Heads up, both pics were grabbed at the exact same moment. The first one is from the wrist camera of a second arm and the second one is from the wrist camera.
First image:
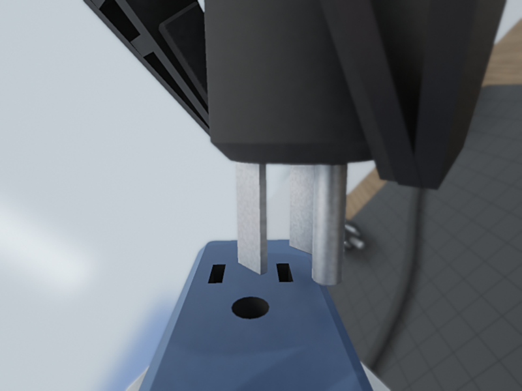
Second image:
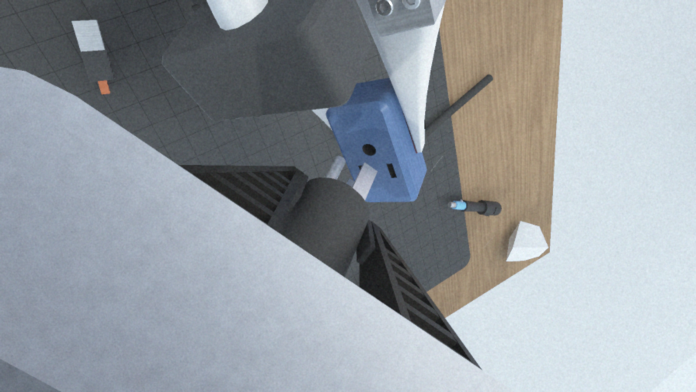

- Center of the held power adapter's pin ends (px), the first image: (299, 268)
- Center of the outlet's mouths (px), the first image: (250, 286)
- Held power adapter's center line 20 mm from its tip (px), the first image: (301, 150)
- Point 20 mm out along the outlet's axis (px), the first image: (249, 172)
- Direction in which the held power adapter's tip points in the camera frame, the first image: [0.01, 0.98, 0.19]
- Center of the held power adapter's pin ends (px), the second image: (352, 168)
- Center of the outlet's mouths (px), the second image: (373, 161)
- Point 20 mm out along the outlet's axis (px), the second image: (356, 194)
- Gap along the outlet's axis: 3.4 mm
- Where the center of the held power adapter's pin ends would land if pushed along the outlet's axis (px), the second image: (355, 162)
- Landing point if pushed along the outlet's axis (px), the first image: (299, 286)
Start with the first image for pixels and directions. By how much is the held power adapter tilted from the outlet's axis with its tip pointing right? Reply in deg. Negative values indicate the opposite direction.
1
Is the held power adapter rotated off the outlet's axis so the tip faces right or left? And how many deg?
1° right
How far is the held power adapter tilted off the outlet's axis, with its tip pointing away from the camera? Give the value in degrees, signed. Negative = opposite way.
-2
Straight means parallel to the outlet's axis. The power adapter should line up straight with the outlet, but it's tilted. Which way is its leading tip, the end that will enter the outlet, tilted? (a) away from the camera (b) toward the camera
b
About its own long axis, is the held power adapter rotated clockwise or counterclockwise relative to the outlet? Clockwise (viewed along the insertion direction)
Counterclockwise
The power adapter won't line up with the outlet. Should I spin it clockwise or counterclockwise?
Spin it 38° clockwise.
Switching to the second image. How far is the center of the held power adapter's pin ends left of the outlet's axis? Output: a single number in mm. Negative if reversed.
6.4
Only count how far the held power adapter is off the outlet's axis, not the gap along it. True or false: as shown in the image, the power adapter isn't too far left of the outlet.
False
